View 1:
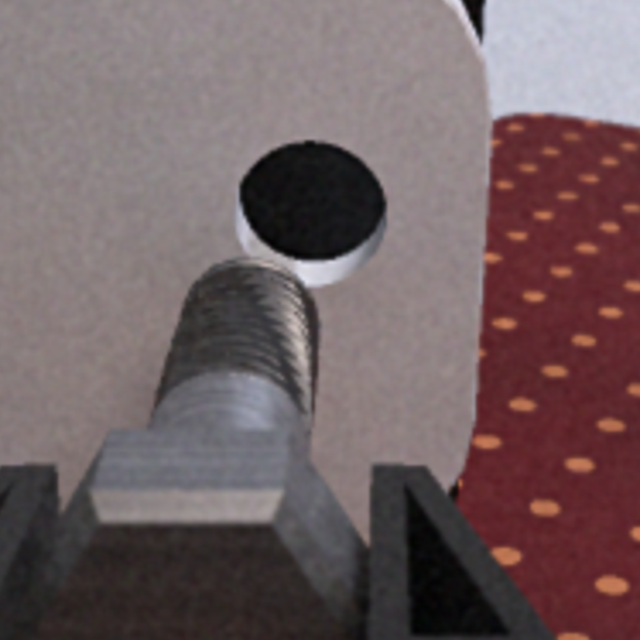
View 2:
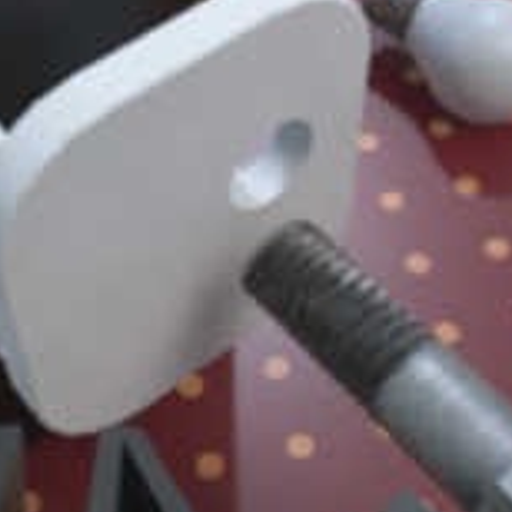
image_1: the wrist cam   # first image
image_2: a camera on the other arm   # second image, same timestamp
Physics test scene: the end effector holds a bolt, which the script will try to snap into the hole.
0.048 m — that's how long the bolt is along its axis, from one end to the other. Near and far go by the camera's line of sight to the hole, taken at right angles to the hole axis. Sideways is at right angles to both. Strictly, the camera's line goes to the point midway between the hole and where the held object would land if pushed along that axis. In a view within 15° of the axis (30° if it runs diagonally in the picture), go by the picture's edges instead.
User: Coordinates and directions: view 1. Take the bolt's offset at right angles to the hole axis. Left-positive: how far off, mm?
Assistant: 3.6 mm
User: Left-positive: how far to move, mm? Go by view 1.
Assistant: -3.6 mm
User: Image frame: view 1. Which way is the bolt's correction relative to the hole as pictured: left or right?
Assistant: Right
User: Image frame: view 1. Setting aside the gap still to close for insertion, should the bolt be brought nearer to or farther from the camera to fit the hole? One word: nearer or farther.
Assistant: nearer
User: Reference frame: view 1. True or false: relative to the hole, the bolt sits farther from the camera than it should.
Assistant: True
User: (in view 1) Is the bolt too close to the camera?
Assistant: No.
